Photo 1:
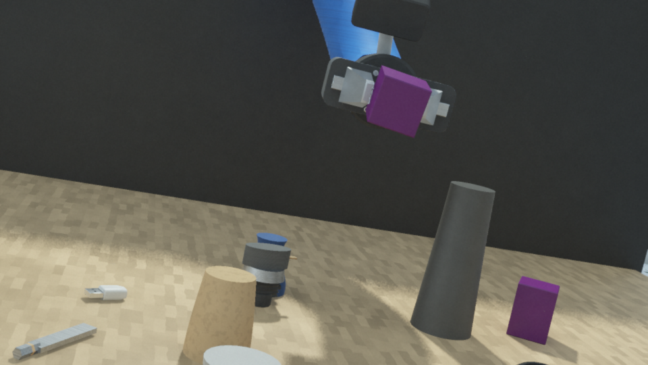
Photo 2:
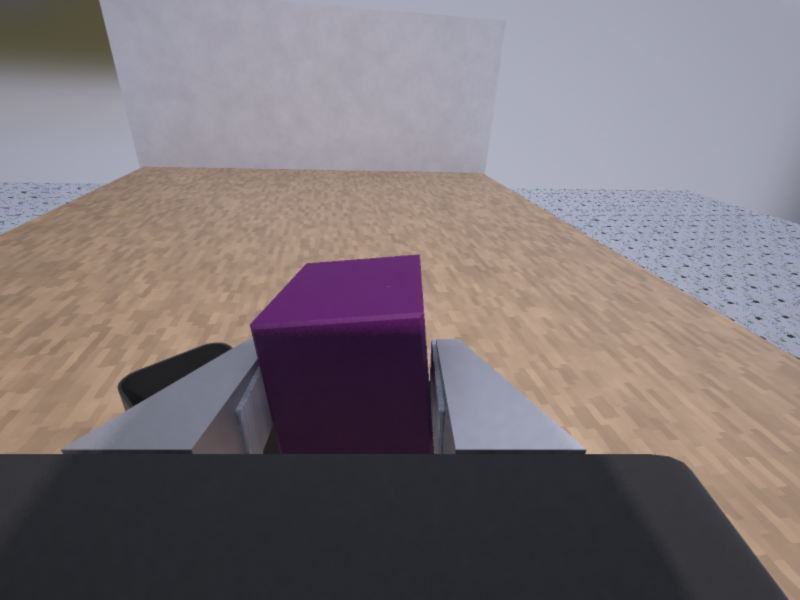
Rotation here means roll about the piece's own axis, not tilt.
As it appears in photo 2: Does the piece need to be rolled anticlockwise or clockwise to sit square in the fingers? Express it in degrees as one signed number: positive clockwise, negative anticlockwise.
5
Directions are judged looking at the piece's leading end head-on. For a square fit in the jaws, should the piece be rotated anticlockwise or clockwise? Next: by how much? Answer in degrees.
5 degrees anticlockwise
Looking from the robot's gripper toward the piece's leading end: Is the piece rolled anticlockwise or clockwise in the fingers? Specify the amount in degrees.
5 degrees anticlockwise
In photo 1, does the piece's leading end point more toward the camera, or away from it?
toward
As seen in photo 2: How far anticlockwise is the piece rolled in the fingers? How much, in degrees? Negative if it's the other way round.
5
